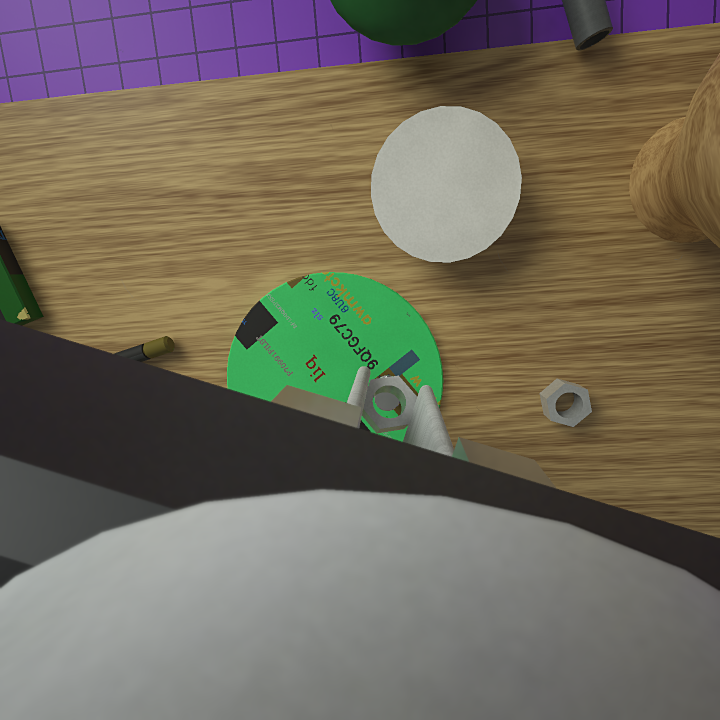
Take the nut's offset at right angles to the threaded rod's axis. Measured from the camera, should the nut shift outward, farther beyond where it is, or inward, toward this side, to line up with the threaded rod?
Outward

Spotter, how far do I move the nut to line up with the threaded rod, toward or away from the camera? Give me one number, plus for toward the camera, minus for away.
-2.0 mm

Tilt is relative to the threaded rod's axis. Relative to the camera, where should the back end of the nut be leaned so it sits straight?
Away from the camera

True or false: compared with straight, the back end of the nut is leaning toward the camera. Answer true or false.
true

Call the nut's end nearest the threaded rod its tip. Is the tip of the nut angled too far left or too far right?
Too far left

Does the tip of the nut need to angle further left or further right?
Further right
